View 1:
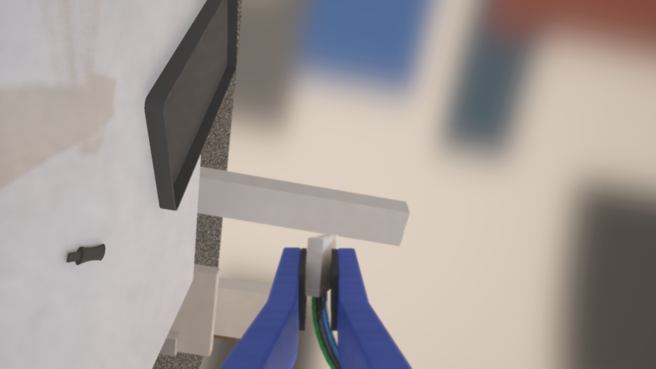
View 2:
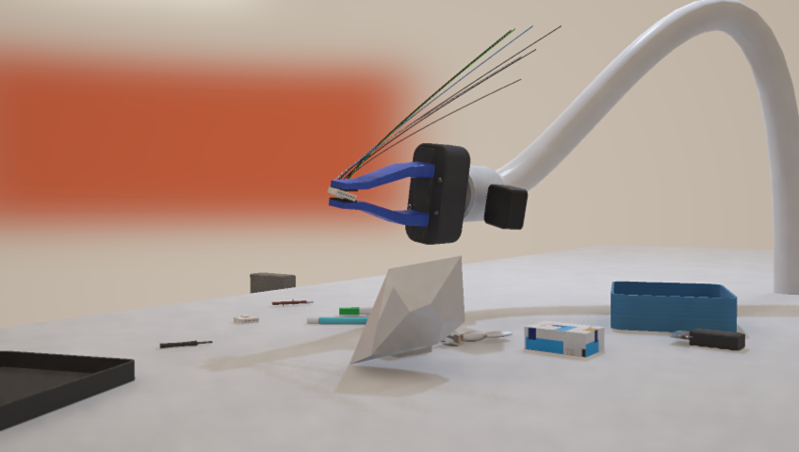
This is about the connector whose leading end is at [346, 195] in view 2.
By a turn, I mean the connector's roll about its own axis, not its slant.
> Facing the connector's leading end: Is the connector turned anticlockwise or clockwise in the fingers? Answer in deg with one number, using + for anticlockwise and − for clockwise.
-15
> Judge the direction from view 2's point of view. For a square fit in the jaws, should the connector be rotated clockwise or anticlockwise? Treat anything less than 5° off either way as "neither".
anticlockwise
